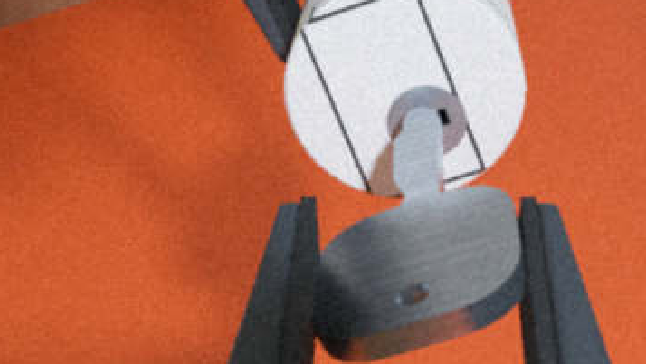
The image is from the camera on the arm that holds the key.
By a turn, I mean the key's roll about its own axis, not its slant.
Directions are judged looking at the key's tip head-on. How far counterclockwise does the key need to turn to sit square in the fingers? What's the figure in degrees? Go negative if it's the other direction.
20
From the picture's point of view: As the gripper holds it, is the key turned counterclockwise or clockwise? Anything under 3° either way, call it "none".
counterclockwise
